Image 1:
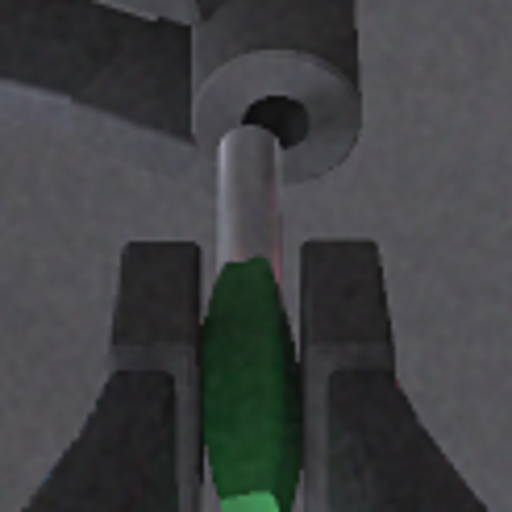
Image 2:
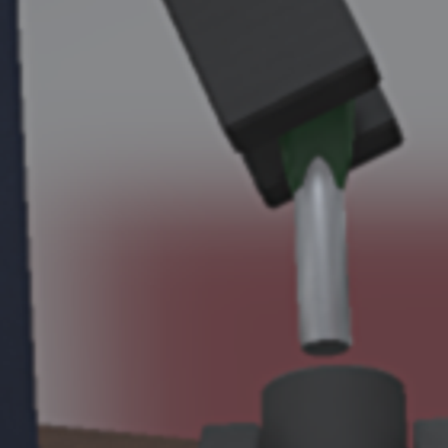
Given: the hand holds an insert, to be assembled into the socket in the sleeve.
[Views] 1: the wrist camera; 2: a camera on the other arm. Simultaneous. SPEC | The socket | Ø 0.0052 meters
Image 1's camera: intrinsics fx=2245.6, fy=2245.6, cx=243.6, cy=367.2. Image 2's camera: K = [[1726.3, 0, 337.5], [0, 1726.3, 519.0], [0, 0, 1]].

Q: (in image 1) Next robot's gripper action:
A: Move the insert 2.0 mm right. Then guide it straight in.
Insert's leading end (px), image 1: [249, 148]
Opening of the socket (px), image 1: [276, 123]
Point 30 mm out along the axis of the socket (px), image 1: [283, 407]
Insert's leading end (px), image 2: [326, 348]
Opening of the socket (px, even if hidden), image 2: [332, 388]
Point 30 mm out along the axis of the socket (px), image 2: [318, 86]
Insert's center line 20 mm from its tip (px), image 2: [316, 143]
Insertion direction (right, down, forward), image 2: [0.05, 0.96, -0.27]
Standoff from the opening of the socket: 3.1 mm
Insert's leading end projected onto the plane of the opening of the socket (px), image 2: [327, 380]
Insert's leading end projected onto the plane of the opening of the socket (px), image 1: [249, 123]
